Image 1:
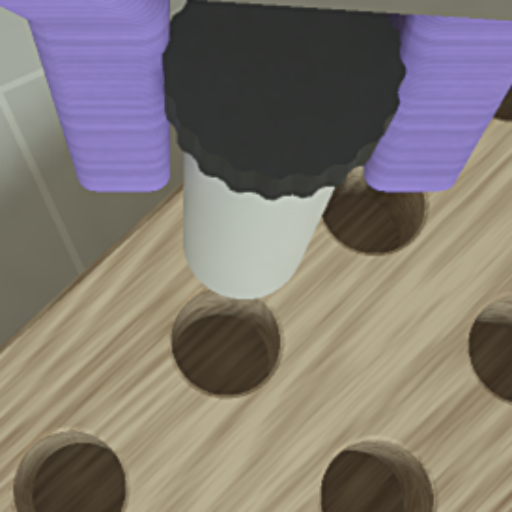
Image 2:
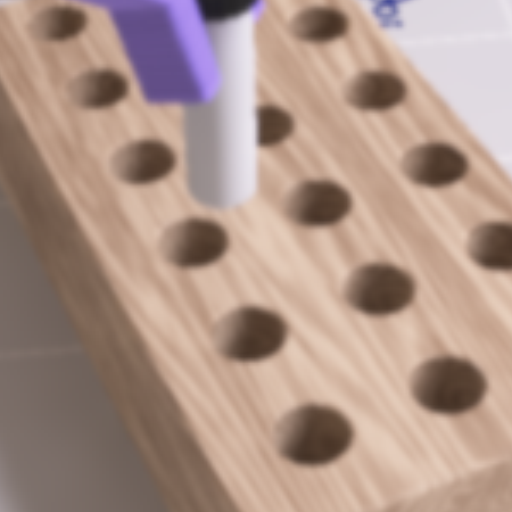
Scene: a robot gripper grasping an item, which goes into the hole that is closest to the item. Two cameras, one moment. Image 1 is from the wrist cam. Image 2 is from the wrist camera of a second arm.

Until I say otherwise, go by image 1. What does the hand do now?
Shift the item 4.8 mm down in the image. Then push it straight in.
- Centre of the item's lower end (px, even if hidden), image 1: (242, 241)
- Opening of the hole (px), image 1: (225, 339)
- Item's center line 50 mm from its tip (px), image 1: (283, 64)
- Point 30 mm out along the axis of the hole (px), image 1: (236, 298)
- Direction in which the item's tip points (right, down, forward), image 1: [0.00, 0.26, 0.97]
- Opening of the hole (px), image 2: (248, 332)
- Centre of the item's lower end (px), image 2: (221, 188)
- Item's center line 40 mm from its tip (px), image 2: (214, 18)
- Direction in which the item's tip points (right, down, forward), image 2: [0.05, 0.78, 0.63]
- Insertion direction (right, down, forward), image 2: [0.05, 0.78, 0.63]
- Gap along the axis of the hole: 38.2 mm
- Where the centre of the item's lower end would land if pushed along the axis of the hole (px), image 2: (227, 325)
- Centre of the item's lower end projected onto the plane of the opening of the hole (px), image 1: (228, 306)
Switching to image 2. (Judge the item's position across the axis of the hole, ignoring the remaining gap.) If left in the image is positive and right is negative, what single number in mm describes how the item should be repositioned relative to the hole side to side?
-4.3 mm
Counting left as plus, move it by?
-4.3 mm
